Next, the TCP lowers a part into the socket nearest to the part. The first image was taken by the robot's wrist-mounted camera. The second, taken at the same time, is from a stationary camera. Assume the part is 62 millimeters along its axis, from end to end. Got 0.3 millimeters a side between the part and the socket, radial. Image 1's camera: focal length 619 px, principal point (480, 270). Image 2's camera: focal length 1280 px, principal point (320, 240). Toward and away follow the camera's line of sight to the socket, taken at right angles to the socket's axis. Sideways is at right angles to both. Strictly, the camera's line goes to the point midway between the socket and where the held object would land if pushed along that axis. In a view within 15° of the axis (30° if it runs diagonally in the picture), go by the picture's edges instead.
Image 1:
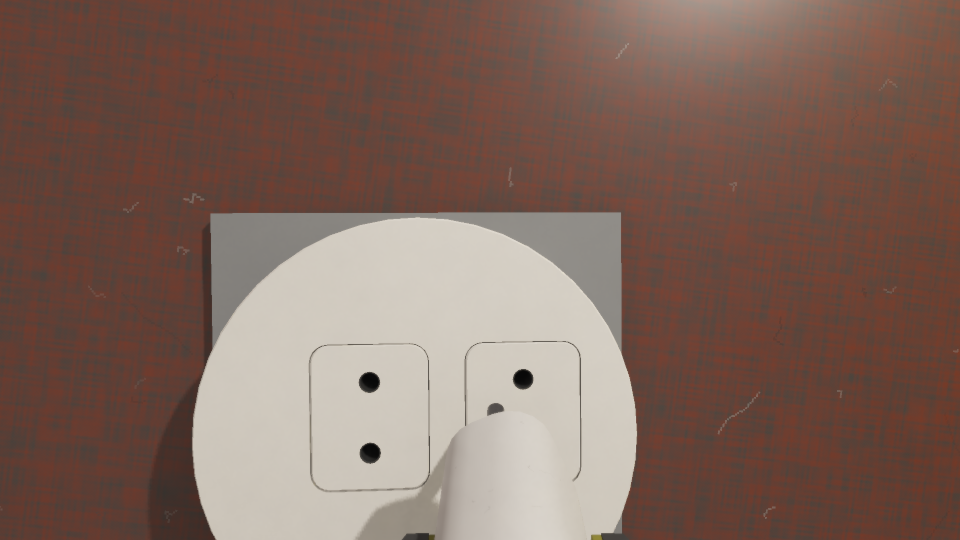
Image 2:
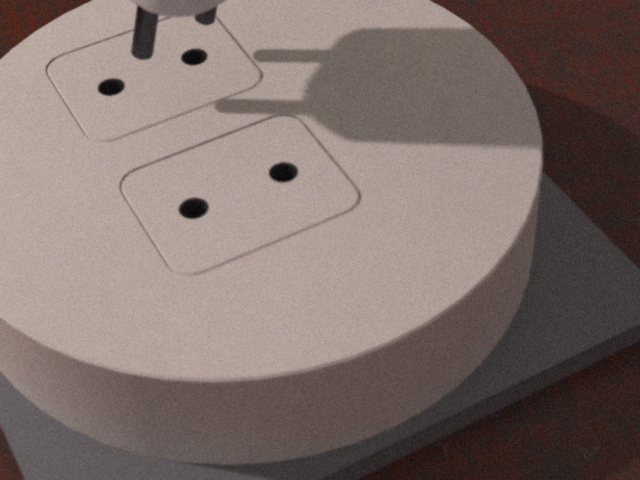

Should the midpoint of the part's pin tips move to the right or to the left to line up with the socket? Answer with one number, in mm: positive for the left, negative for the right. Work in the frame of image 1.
-5.9

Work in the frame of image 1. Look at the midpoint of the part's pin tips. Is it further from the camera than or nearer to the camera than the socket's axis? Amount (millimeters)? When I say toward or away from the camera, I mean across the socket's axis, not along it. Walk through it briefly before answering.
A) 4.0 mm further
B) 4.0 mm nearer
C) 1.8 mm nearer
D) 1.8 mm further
Image 1: leading end at (510, 441), socket at (523, 414)
Image 2: leading end at (173, 37), socket at (153, 71)
Let g be the gap along the axis, d the offset away from image 1's camera, and s the offset to the right in image 1
s ≈ -5.9 mm
In image 1 it looks 4.3 mm out along the axis: 0.28 g + 0.96 d + 0.06 s = 4.3
In image 2 it looks 6.2 mm out along the axis: 0.78 g + 0.41 d + 0.47 s = 6.2
Solving: g = 10.6 mm, d = 1.8 mm
So: D

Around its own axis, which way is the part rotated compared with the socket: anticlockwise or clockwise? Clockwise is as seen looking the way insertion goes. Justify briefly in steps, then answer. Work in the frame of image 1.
Across its leading end, its midline runs from (503, 443) to (518, 438)
Matched to the socket, that would run from (502, 440) to (519, 441)
So it's rolled about 24° anticlockwise
So: anticlockwise

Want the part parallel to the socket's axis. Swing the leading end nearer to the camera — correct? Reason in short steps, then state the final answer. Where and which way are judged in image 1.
Leading end at (510, 441)
30 mm back along its center line: (514, 516)
If it were straight, that would be at (527, 484)
The difference has a component of 25.3 px further from the camera
At about 4.75 px/mm, that's 25.3 / 4.75 = 5.3 mm
Its back end leans asin(5.3 / 30) = 10° that way, so its leading end points nearer to the camera
So: no

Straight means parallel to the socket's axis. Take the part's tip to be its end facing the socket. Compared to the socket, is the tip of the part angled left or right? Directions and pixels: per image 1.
Right.

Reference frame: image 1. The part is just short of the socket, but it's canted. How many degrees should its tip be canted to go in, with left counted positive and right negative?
+10°
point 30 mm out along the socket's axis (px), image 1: (541, 448)
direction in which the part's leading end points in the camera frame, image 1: [0.02, -0.26, 0.97]
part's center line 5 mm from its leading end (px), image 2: (177, 17)
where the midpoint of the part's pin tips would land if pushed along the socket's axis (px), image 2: (180, 77)
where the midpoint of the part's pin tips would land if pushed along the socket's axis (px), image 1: (506, 429)
